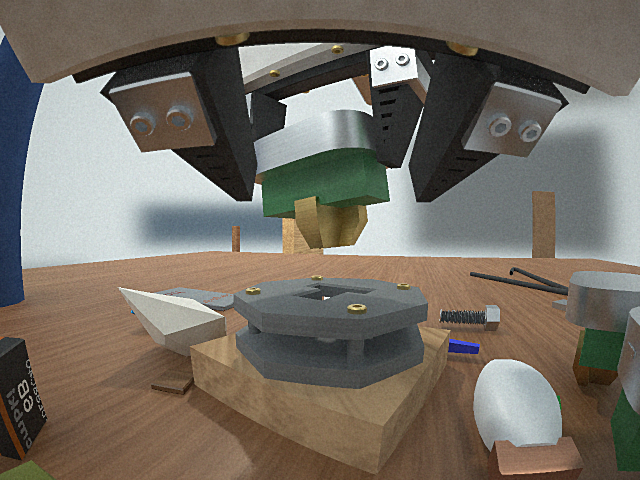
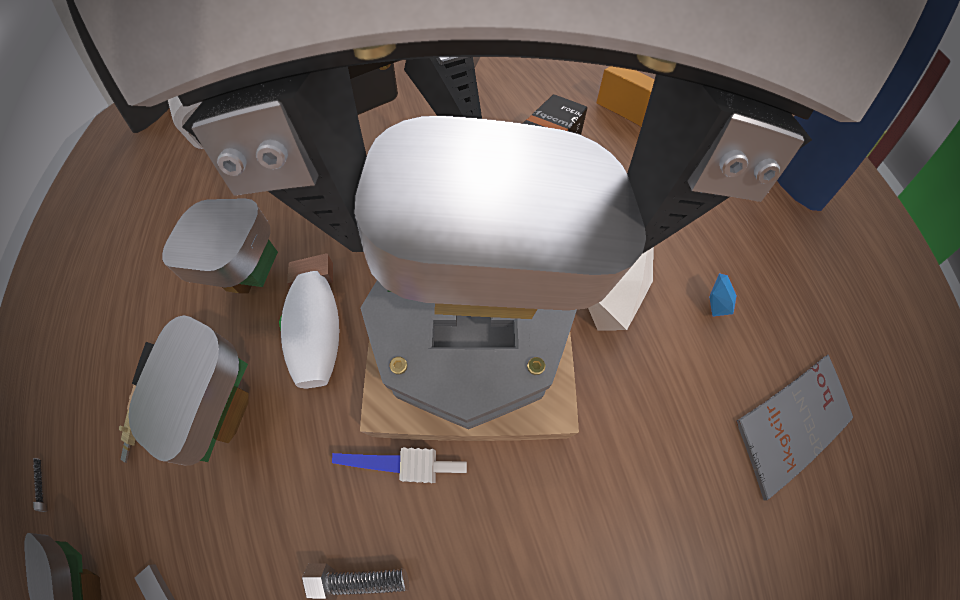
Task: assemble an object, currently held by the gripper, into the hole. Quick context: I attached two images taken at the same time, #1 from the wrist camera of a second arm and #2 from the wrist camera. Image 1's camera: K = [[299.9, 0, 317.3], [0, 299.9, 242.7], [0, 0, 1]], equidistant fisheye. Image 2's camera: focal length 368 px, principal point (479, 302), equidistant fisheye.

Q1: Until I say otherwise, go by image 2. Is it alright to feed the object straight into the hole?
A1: Not yet. Swing the object's upper end 7° left, pivoting on its tip. Move the object 2.0 mm left and 2.8 mm to the far side. Then push it straight in.
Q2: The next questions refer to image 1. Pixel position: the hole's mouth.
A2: (328, 291)
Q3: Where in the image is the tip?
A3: (328, 247)
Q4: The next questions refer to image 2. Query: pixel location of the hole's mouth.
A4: (473, 308)
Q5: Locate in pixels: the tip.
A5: (479, 290)
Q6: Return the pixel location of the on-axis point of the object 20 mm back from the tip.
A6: (489, 253)
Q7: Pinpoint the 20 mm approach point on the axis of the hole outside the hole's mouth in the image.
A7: (472, 278)
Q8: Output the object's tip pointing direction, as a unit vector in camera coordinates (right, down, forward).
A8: [-0.12, 0.45, 0.89]
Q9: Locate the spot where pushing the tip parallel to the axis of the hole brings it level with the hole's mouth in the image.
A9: (479, 315)
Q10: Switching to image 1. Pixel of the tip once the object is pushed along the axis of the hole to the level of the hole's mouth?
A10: (327, 289)
